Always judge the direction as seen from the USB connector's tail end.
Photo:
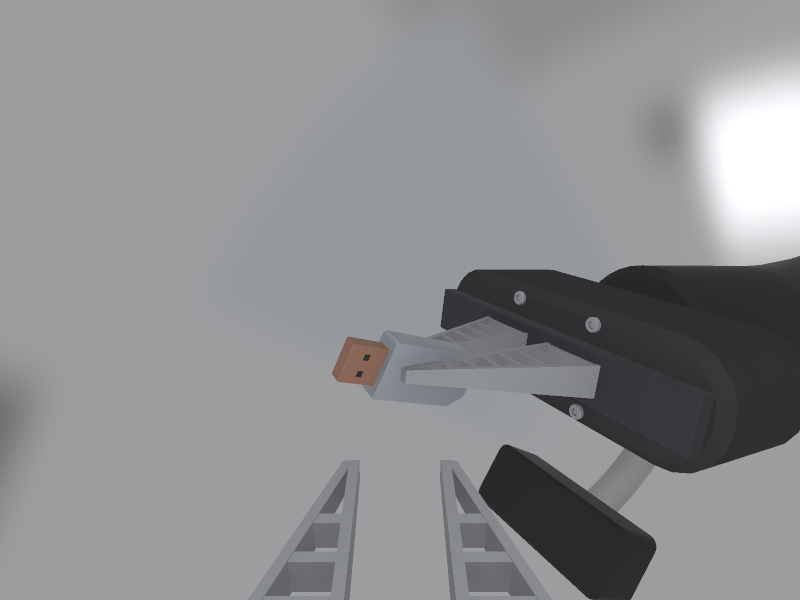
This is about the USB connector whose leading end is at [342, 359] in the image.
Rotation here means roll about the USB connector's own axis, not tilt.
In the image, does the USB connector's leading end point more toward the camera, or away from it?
Toward
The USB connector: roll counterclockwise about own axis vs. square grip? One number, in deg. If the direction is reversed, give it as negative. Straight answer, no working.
10
